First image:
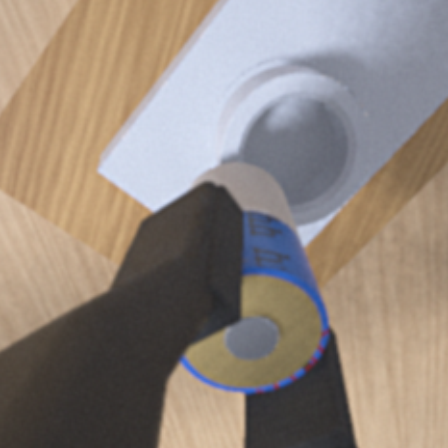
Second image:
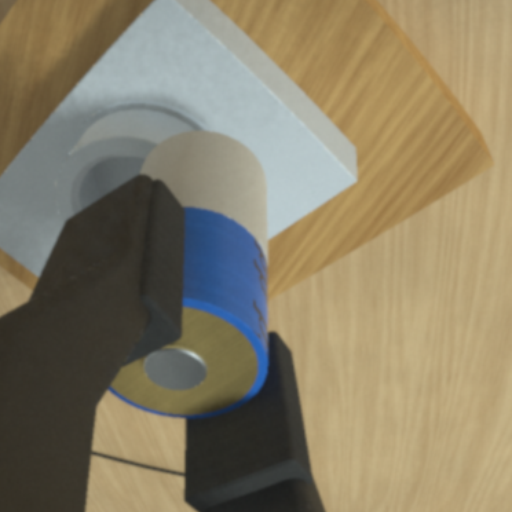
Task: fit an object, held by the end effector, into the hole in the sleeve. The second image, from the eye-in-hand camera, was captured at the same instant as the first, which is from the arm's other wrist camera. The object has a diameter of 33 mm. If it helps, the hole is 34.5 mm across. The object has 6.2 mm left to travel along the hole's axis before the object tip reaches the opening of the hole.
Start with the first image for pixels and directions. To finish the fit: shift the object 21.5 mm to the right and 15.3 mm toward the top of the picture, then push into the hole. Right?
Not yet. Tilt the object's rear end 6° to the right and 2° toward the top of the picture, pivoting on its tip. Then make that move, and guide it straight in.
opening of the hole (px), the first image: [298, 155]
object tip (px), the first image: [234, 213]
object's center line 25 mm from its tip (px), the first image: [239, 252]
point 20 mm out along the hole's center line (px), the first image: [317, 175]
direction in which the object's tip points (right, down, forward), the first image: [-0.08, -0.52, 0.85]
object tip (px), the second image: [202, 186]
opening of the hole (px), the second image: [133, 210]
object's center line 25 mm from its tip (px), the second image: [194, 244]
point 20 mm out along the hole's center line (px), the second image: [112, 254]
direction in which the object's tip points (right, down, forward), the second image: [0.10, -0.66, 0.75]
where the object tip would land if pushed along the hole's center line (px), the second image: [207, 174]
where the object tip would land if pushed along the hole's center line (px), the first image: [231, 206]

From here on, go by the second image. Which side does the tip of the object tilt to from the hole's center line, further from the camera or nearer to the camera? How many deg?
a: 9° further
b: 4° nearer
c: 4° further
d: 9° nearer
c

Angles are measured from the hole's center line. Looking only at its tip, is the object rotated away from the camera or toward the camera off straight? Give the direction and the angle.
Away from the camera, 4°

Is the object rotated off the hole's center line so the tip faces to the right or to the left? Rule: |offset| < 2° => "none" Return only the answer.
left

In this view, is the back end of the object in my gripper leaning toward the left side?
No
